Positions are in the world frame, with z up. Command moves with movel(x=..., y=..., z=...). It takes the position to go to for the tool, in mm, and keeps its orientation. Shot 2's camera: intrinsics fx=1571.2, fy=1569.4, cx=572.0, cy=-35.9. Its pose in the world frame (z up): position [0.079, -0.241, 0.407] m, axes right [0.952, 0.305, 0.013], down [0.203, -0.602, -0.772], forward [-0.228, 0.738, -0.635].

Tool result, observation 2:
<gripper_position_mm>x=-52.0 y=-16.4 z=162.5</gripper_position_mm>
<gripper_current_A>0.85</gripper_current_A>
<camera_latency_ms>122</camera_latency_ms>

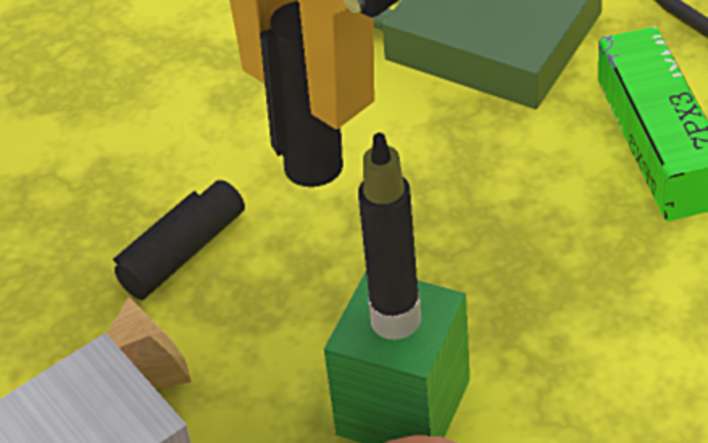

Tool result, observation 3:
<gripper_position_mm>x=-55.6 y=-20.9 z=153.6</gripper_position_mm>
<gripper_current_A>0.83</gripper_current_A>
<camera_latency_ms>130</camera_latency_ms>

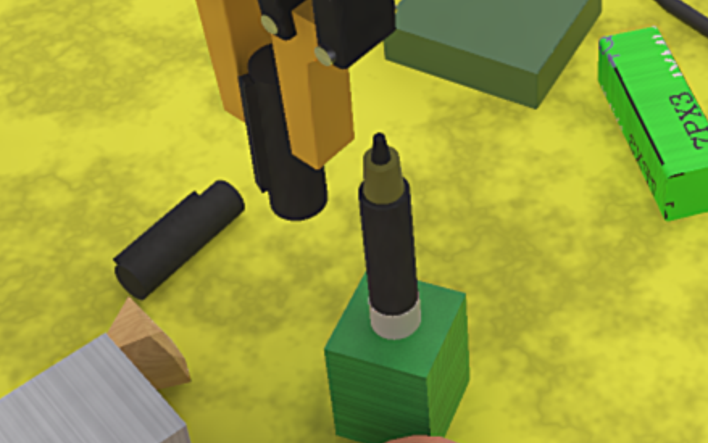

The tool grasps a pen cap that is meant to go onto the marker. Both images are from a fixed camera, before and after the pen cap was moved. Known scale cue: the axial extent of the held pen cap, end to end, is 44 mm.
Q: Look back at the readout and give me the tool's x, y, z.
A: x=-55.6 y=-20.9 z=153.6
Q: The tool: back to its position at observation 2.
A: movel(x=-52.0, y=-16.4, z=162.5)
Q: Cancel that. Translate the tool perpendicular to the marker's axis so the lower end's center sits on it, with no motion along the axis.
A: movel(x=-47.2, y=6.7, z=153.6)
